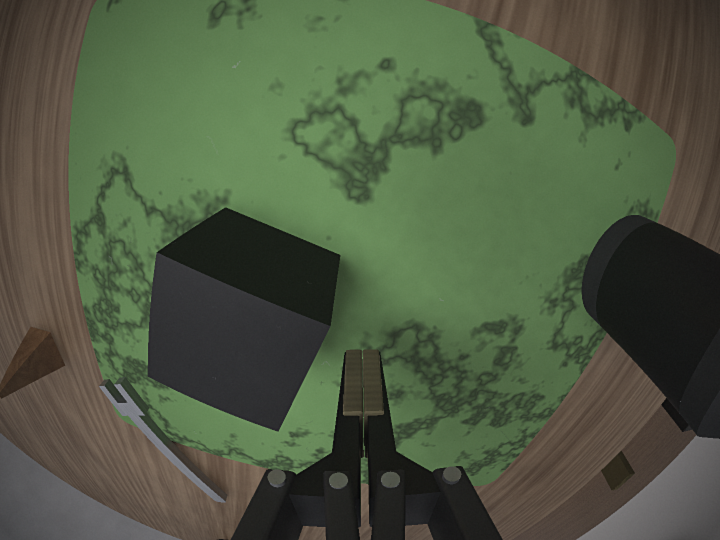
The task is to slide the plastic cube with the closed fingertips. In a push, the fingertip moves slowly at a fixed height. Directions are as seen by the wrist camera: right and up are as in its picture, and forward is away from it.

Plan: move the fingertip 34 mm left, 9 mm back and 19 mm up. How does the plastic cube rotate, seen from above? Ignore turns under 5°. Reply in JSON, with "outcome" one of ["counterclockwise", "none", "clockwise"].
{"outcome": "counterclockwise"}

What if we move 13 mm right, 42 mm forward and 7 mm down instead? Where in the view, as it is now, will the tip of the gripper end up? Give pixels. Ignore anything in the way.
[386, 361]

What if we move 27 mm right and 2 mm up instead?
[431, 369]

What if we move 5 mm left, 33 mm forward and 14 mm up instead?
[352, 325]

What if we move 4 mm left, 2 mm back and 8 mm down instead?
[352, 395]

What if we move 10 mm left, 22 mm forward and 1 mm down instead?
[340, 362]

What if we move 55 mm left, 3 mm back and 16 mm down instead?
[231, 405]

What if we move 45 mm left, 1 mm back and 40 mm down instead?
[260, 455]

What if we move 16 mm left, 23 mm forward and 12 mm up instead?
[327, 332]
